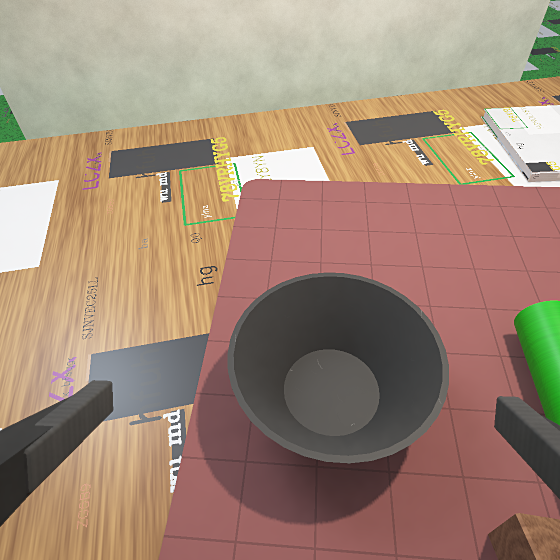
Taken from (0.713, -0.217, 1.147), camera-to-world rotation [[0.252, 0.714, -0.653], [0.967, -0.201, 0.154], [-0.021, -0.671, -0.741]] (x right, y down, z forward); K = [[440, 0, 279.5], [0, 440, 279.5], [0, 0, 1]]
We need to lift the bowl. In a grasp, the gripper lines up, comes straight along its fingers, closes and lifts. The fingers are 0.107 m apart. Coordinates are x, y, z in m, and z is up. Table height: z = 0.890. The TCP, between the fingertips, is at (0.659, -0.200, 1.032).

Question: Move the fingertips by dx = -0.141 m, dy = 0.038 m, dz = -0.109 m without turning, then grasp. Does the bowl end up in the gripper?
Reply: No
